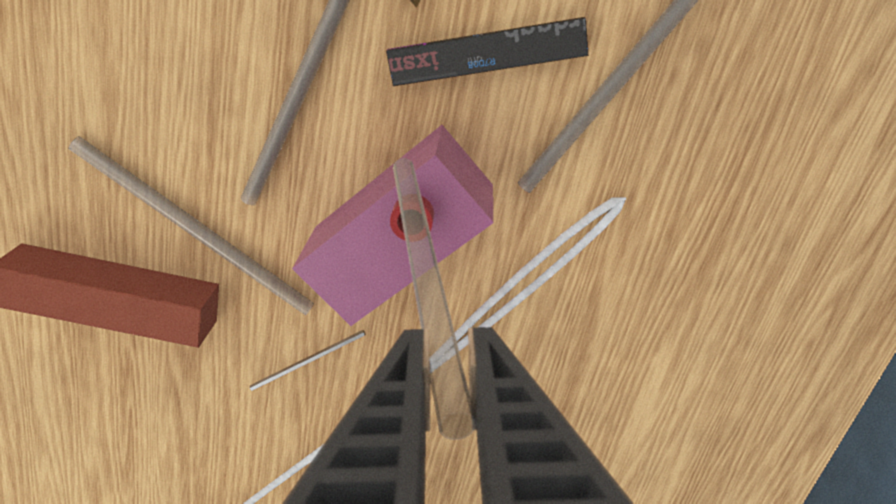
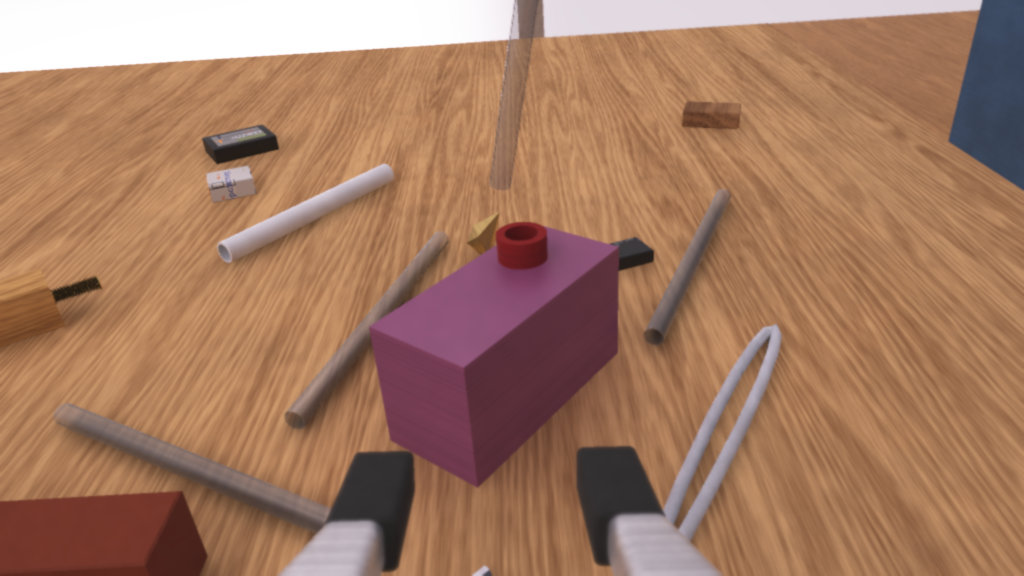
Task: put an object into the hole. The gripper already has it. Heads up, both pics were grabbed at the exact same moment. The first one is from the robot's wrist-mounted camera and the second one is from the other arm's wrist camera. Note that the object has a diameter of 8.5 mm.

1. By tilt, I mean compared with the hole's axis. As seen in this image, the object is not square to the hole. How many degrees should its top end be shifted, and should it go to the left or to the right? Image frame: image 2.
11 degrees, to the left
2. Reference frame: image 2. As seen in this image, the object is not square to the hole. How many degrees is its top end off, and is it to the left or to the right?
11 degrees, to the right
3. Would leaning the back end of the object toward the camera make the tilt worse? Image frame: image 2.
Yes
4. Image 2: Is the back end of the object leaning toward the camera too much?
Yes
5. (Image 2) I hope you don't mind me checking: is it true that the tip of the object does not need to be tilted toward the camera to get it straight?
No
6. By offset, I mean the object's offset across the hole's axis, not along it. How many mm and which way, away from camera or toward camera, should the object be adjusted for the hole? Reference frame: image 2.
26.7 mm toward the camera.
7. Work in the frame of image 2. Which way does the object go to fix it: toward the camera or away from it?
Toward the camera, 26.7 mm.
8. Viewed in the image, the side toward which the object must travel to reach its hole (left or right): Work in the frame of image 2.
Right
